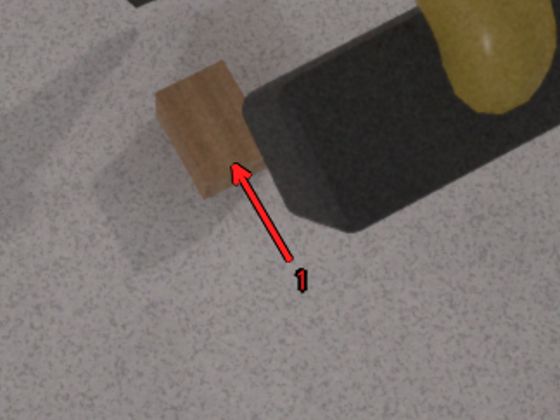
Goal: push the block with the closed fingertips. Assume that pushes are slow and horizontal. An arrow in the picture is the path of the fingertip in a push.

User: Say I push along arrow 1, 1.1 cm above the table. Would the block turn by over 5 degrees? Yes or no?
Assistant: No

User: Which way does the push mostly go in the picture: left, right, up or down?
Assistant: up

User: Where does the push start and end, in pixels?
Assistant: From (289, 259) to (235, 166)
